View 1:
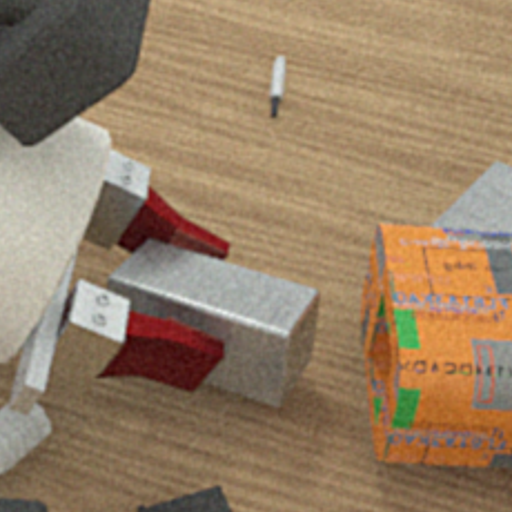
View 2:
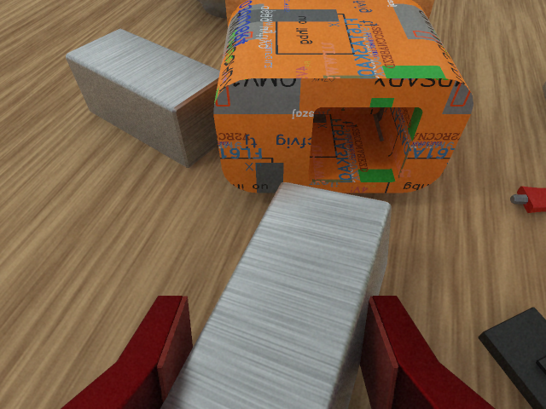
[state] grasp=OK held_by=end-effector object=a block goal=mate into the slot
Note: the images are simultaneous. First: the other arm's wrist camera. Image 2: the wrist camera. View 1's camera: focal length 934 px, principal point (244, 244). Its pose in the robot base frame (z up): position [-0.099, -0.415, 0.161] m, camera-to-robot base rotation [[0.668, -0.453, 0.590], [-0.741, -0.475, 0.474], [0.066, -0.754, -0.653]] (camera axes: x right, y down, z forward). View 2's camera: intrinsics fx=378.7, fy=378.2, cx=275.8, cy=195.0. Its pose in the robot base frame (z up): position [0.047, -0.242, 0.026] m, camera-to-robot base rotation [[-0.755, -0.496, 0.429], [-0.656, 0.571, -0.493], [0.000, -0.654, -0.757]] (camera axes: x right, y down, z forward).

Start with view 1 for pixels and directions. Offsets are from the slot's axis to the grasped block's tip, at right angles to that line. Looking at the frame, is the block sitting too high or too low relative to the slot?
Too high
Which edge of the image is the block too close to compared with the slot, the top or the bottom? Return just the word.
top
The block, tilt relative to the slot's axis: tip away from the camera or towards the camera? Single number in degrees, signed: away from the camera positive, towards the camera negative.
-19
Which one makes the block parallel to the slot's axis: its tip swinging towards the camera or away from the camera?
away
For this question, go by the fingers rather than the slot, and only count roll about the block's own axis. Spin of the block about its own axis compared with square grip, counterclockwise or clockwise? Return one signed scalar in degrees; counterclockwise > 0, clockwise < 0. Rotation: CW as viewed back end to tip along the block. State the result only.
11
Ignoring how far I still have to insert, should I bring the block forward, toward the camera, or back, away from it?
I should bring it forward.
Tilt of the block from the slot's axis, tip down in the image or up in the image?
down
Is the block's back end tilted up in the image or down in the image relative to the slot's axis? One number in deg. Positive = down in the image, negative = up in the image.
-14
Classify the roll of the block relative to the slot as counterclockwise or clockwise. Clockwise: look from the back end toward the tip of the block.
counterclockwise
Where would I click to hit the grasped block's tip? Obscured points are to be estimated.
(301, 349)
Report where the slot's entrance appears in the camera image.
(379, 358)
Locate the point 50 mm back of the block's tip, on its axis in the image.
(164, 304)
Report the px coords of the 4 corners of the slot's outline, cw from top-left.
(382, 288), (392, 361), (375, 428), (367, 354)
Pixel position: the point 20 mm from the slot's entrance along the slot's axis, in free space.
(315, 354)
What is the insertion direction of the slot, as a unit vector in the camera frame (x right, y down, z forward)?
[1.00, 0.06, 0.03]
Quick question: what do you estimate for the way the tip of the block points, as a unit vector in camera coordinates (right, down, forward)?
[0.91, 0.27, -0.31]
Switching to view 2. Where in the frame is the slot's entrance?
(360, 148)
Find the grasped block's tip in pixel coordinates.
(336, 223)
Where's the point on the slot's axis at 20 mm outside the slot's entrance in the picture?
(370, 197)
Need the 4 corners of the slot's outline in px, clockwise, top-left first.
(314, 107), (424, 107), (397, 182), (307, 182)
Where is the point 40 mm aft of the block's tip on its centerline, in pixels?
(283, 361)
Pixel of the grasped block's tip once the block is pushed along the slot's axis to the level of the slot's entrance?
(329, 165)
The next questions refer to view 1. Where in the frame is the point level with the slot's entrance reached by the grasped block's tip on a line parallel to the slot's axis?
(373, 353)
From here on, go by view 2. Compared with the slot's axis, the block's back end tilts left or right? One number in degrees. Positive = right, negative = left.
-23
